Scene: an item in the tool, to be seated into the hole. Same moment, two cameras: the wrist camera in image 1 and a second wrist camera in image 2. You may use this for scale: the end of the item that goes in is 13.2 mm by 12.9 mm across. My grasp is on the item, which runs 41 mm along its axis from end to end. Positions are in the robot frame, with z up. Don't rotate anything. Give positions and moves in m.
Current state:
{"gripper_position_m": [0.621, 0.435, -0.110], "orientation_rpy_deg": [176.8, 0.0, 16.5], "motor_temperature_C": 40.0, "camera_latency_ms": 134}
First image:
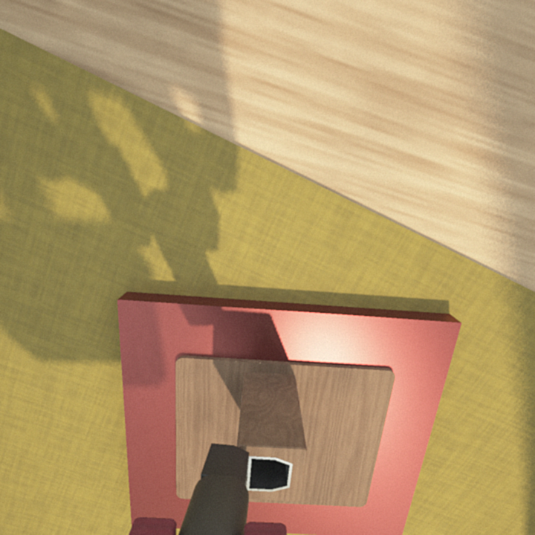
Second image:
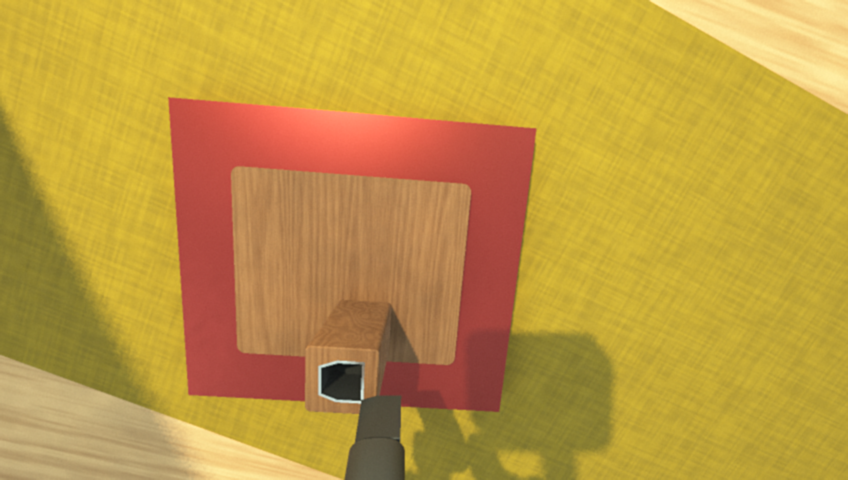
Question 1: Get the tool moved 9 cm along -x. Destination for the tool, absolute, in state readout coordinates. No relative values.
[0.531, 0.435, -0.110]

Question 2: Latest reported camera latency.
134 ms

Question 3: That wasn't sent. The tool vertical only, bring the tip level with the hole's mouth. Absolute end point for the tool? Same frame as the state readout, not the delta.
[0.621, 0.435, -0.113]
